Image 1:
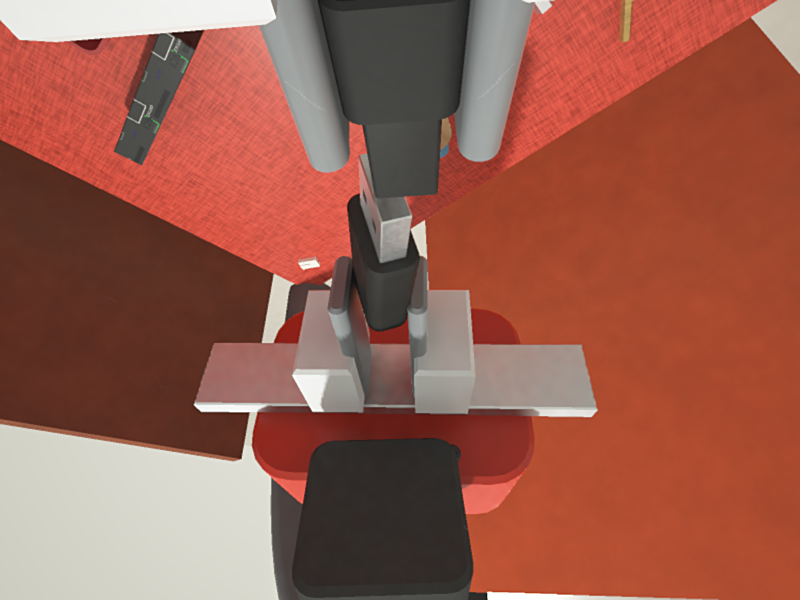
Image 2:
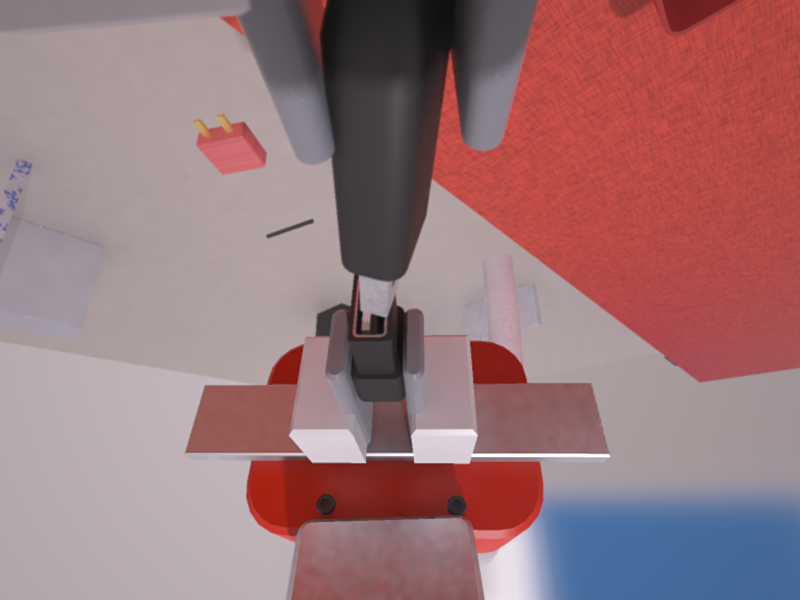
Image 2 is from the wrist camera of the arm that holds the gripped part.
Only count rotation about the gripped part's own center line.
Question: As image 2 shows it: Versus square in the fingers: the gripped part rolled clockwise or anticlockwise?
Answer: clockwise

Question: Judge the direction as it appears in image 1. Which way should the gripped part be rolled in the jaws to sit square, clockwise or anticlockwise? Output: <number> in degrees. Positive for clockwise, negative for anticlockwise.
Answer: 18

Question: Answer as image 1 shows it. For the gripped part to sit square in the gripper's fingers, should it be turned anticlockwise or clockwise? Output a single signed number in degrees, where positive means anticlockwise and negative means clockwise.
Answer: -18

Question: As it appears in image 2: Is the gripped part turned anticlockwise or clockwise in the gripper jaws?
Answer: clockwise
